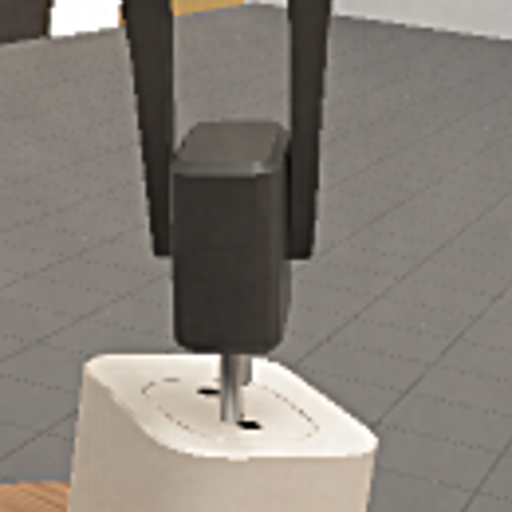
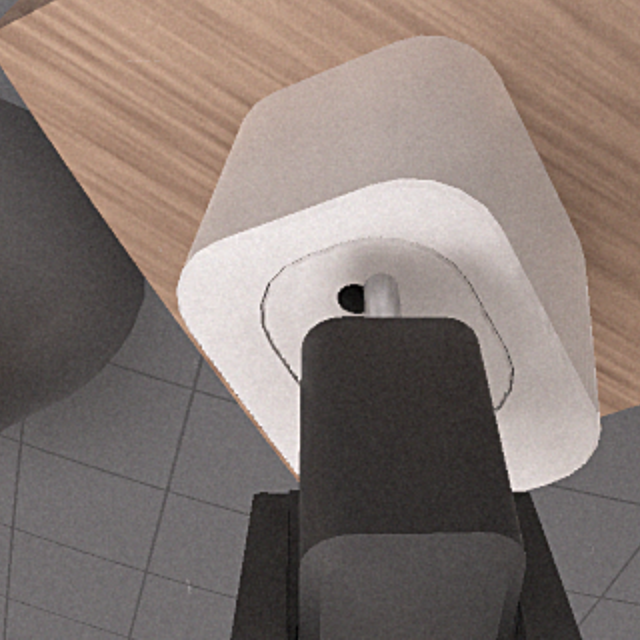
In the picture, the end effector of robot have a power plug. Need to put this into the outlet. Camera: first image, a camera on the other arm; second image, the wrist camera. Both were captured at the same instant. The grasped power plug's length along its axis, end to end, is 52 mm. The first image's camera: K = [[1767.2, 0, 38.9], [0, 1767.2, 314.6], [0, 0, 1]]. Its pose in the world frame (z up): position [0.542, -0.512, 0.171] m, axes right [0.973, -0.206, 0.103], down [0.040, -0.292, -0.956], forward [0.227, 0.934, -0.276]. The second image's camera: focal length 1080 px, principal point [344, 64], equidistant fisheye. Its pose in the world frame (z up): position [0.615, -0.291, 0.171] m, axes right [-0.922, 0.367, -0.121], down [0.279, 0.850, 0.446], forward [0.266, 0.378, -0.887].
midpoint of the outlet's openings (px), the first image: [228, 408]
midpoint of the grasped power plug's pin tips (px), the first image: [236, 401]
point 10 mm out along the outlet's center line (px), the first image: [235, 359]
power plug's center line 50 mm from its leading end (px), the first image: [231, 149]
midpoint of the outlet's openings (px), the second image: [388, 349]
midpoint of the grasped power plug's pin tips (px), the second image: [377, 345]
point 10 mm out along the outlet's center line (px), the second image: [381, 401]
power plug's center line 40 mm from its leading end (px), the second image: [397, 575]
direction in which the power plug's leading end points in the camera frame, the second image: [-0.03, -0.37, 0.93]
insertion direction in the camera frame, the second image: [0.12, -0.45, 0.89]
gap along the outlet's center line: 2.6 mm
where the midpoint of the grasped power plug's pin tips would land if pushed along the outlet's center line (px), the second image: [378, 332]
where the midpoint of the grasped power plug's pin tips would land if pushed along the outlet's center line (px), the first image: [234, 413]
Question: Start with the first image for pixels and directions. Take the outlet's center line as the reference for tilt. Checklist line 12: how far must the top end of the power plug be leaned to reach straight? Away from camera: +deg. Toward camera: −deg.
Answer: 4.7°
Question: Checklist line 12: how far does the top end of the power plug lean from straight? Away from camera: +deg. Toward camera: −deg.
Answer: -4.7°
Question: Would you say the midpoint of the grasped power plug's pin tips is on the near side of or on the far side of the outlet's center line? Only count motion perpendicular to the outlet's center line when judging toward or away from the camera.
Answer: near side
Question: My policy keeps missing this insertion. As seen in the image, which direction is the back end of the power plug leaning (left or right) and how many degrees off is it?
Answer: Left, 8.6 degrees
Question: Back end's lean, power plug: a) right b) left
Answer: b
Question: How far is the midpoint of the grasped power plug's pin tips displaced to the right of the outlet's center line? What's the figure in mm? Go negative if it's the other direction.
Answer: 1.3
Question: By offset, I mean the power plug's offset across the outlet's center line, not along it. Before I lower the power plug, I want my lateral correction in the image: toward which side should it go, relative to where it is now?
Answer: The left.
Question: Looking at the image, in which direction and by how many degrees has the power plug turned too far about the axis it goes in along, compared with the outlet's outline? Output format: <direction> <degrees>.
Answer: clockwise 29.2
